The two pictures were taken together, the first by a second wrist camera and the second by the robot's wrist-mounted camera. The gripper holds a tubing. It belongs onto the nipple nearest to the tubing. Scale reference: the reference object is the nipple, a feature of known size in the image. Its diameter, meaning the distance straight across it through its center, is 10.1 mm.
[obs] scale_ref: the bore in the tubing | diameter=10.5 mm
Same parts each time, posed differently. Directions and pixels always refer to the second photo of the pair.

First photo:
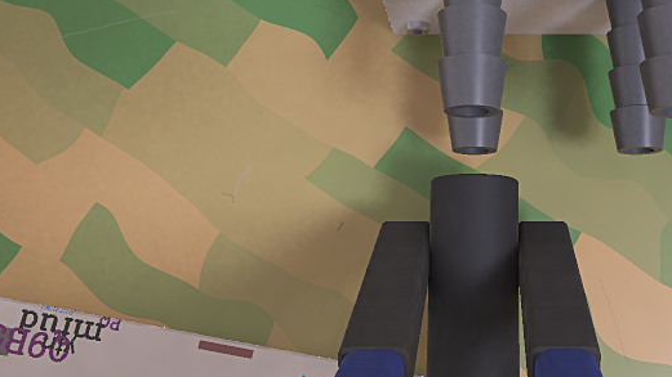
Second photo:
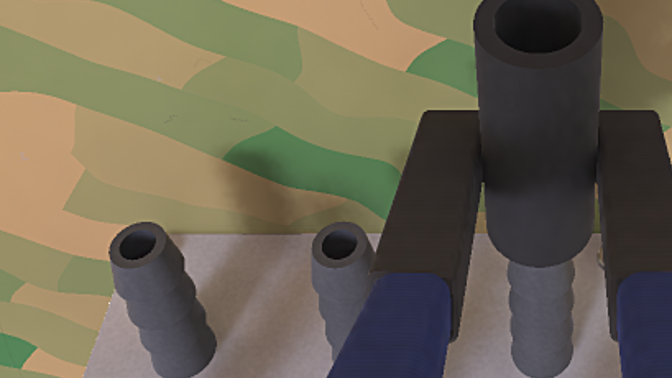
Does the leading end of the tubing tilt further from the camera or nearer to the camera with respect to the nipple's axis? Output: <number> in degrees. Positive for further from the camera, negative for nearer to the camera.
0
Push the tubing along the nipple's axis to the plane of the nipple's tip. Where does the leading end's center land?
x=540, y=243

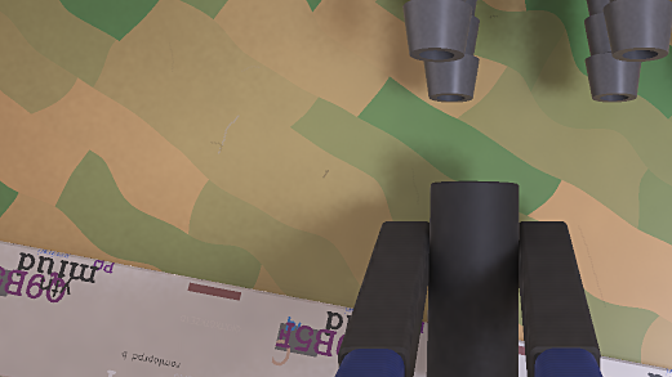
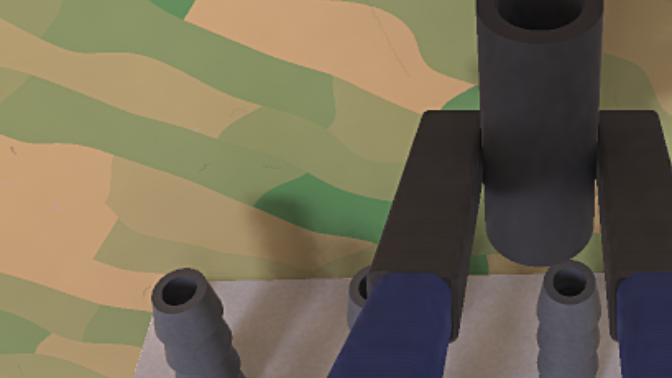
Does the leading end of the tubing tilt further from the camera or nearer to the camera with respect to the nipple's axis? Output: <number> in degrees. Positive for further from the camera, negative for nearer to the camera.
-3
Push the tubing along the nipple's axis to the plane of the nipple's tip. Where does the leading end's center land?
x=540, y=289

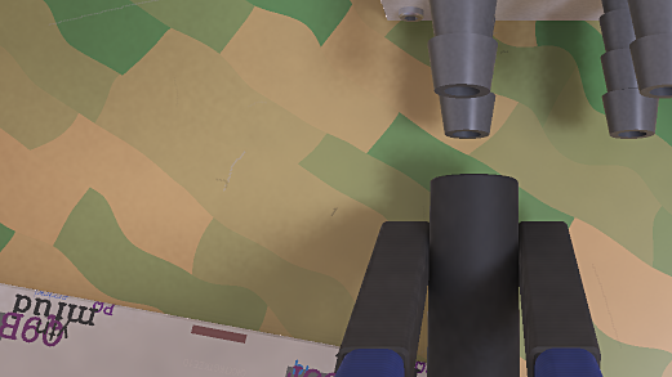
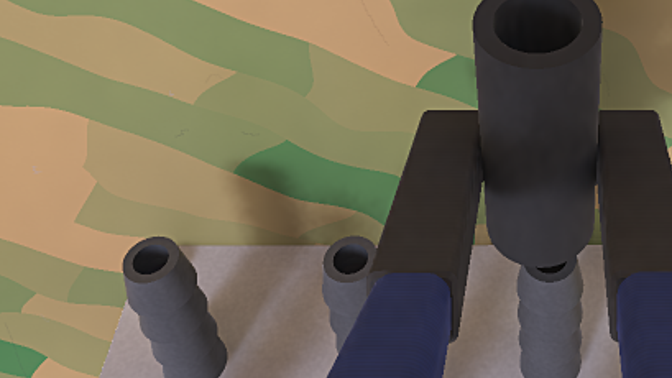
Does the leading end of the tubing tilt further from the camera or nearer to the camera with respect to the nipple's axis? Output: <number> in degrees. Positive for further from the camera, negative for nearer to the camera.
0
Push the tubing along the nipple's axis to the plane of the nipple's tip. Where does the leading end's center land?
x=541, y=254

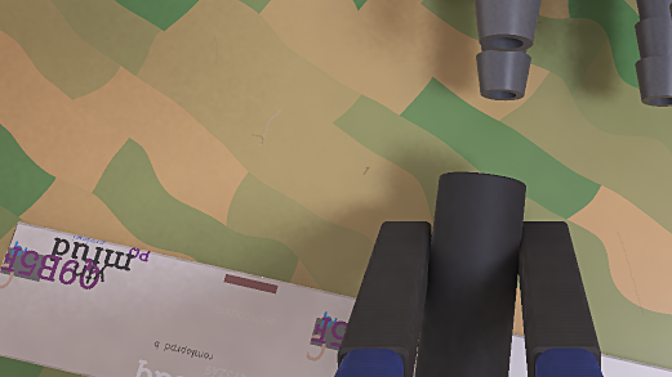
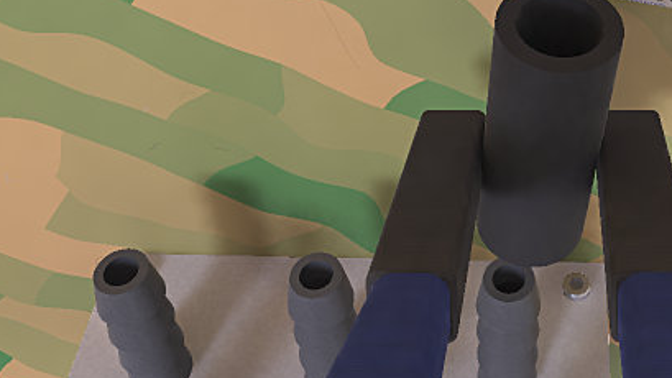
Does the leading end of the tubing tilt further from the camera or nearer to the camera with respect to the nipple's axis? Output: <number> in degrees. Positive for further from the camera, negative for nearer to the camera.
0
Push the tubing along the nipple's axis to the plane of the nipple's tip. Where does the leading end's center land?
x=527, y=282

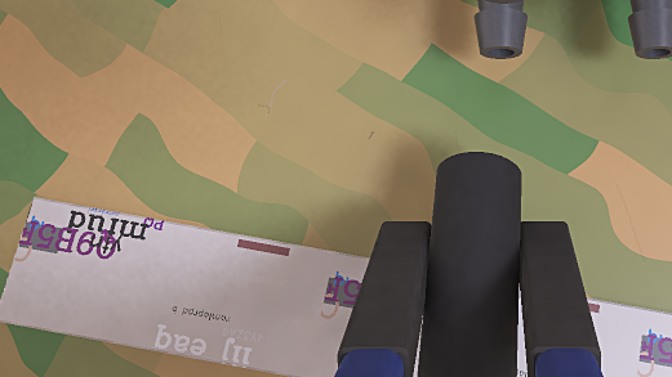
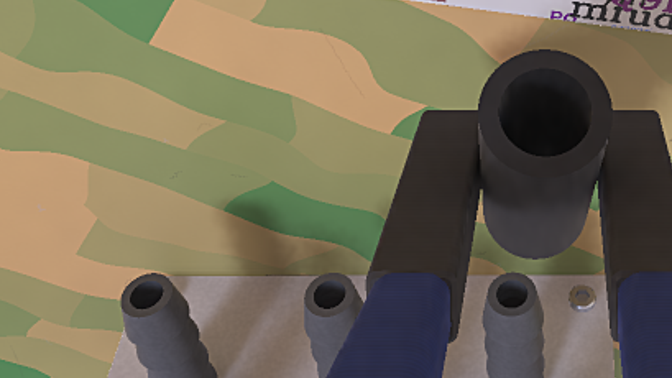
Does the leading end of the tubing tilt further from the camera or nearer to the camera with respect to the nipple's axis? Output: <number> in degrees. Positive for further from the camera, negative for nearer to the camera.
21
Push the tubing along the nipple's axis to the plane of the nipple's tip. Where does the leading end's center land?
x=537, y=292
